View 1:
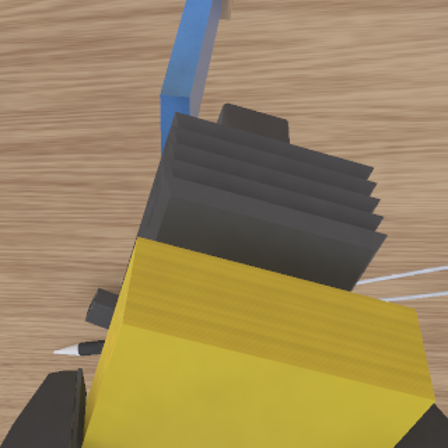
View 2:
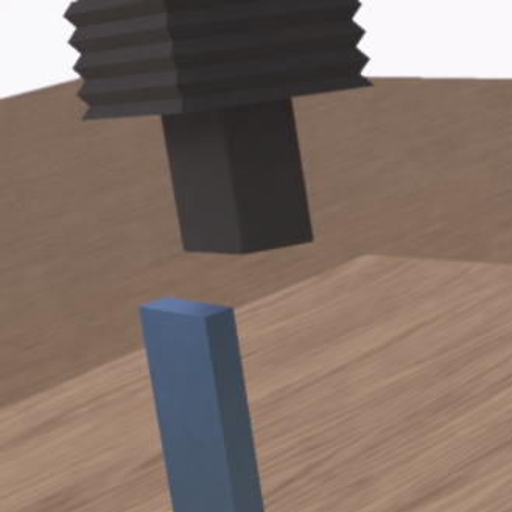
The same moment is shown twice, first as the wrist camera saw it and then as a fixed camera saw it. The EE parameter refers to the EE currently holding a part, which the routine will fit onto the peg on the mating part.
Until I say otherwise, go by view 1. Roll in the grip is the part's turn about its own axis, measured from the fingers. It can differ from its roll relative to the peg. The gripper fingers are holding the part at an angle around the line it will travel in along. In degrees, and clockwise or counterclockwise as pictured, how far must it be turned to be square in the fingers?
15.6 degrees, counterclockwise

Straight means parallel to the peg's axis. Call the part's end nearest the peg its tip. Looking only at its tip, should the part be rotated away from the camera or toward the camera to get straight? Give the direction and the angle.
Toward the camera, 6.9°

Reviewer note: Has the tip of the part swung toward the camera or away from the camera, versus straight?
The tip has swung 6.9° away from the camera.

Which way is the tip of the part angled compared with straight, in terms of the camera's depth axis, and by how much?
Away from the camera, 6.9°

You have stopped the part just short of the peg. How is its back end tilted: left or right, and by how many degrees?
Right, 3.4°

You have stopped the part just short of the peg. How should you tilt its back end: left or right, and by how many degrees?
Left, 3.4°

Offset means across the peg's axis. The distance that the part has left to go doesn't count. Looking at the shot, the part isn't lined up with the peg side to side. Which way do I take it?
Left

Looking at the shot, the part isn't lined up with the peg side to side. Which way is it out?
Right

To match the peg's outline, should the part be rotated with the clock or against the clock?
against

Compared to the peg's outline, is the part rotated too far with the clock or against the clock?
with

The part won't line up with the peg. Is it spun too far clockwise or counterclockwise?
It's spun 14.8° too far clockwise.
